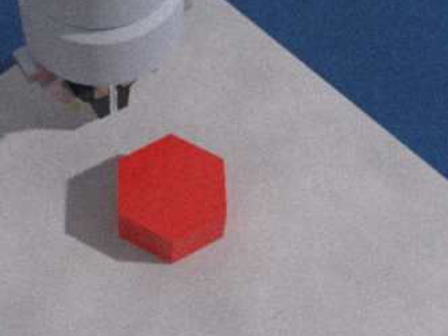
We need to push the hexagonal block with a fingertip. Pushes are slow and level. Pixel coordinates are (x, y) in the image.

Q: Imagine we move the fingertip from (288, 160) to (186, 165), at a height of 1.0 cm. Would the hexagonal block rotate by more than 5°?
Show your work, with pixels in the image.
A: In the image, it goes mostly left.
The center of mass is at (171, 198).
The push's line passes above the center of mass.
Pushing left, above the center of mass, turns it counterclockwise.
Answer: Yes
